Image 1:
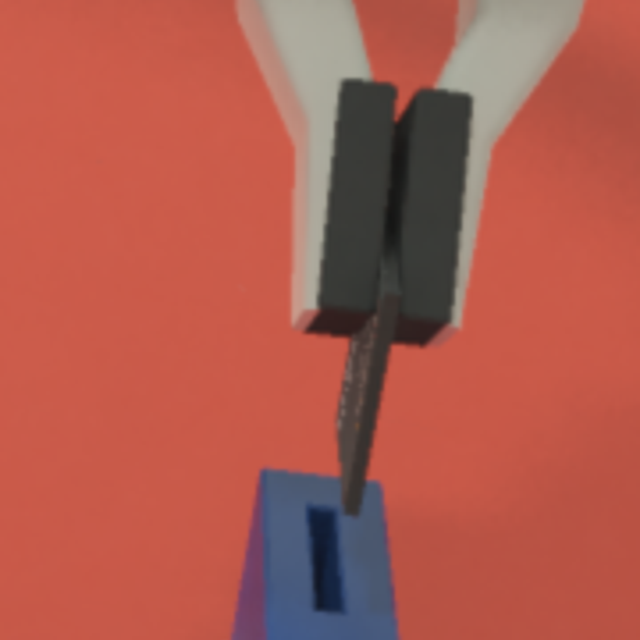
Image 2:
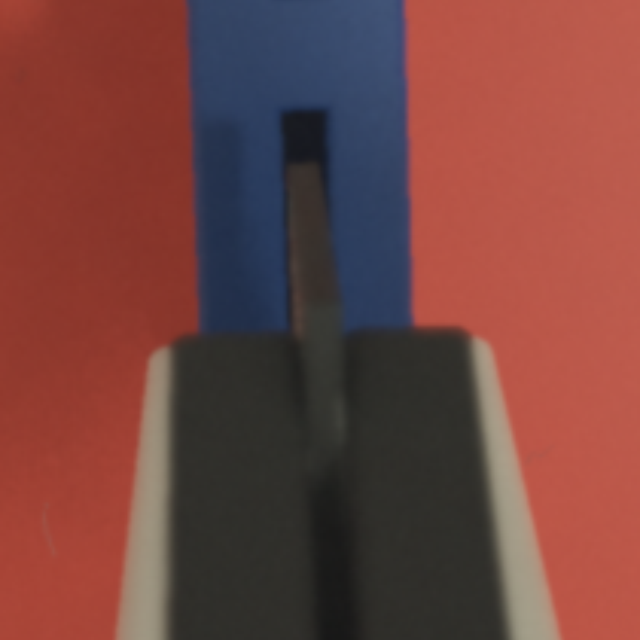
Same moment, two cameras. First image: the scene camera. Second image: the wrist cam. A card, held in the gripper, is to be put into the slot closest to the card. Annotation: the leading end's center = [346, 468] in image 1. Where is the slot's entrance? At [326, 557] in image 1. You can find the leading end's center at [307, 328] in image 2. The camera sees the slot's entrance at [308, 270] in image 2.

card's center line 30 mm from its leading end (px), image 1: [384, 262]
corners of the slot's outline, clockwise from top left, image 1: [308, 505], [335, 508], [344, 612], [315, 609]
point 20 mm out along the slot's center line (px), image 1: [350, 426]
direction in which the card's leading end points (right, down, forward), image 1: [-0.13, 0.87, 0.47]
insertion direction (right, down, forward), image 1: [-0.13, 0.87, 0.47]
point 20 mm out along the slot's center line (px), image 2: [319, 356]
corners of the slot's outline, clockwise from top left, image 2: [280, 112], [327, 110], [336, 426], [290, 428]
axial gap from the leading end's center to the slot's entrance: 14 mm
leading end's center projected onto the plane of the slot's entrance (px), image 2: [301, 272]
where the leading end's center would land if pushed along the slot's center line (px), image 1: [330, 557]

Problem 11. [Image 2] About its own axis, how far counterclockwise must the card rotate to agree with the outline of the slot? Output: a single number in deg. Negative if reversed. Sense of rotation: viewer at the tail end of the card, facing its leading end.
0

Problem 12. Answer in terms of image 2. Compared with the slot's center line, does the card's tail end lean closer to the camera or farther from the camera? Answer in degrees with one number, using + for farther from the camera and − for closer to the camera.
0

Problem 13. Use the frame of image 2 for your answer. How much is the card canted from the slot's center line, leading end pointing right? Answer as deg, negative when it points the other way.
0
